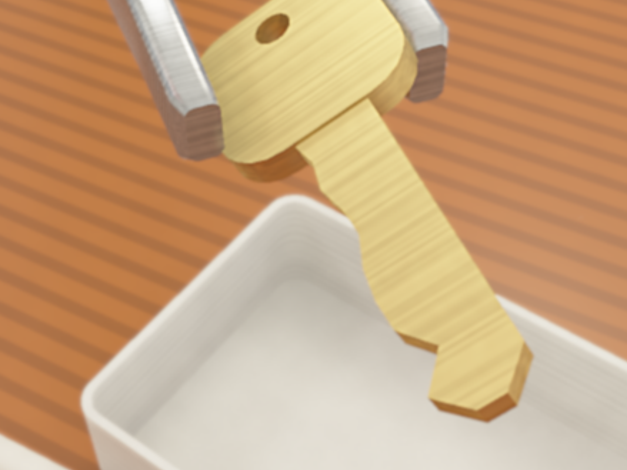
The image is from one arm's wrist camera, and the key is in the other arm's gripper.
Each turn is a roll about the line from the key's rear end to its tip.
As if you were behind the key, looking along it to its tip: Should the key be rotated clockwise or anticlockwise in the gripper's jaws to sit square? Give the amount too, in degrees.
26° anticlockwise
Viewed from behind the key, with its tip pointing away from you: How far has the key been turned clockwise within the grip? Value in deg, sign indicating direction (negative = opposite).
26
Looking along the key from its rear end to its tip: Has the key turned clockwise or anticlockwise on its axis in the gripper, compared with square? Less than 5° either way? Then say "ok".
Clockwise
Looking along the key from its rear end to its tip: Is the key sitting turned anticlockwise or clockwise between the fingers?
Clockwise
